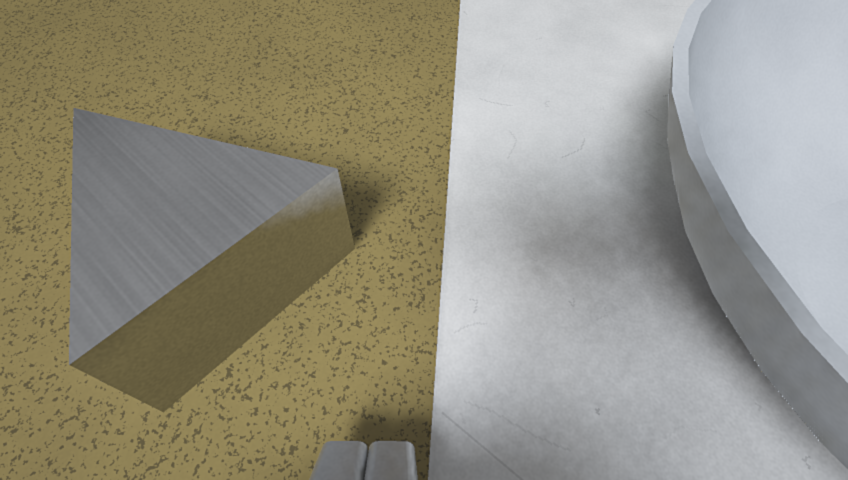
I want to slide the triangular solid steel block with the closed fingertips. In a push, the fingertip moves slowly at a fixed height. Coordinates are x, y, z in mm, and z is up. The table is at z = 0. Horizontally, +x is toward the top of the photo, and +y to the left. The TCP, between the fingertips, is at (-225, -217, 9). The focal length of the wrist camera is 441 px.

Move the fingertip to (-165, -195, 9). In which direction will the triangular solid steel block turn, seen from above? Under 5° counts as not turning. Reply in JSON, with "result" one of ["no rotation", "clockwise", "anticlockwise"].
{"result": "anticlockwise"}

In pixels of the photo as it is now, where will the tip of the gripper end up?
(303, 217)

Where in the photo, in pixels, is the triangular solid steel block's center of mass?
(196, 239)
